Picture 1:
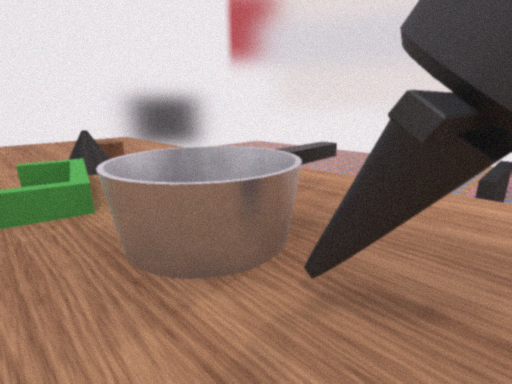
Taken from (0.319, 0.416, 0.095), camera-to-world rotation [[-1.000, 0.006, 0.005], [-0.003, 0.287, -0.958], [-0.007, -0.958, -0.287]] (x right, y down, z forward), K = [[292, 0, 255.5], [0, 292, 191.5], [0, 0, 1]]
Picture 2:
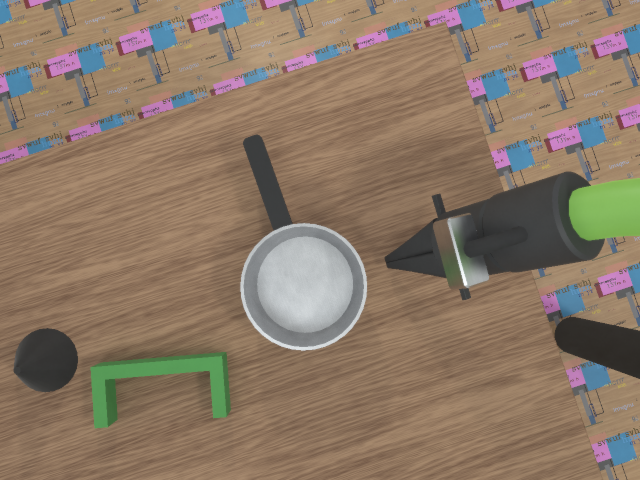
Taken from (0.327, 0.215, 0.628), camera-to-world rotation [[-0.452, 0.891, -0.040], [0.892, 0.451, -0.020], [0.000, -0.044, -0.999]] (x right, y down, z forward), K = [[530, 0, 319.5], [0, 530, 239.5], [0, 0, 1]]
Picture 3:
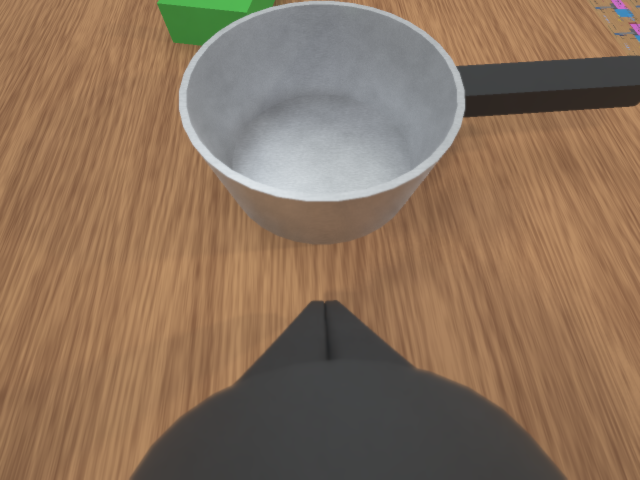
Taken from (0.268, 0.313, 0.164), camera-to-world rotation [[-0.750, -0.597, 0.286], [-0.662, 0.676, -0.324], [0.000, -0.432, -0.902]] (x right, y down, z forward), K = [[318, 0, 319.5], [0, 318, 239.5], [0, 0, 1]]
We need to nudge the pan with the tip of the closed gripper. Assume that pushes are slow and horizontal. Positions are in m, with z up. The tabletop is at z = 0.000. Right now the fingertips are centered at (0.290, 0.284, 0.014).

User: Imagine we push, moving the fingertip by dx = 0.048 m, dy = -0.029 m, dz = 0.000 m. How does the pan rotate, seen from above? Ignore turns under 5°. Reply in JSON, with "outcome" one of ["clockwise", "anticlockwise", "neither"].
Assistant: {"outcome": "clockwise"}
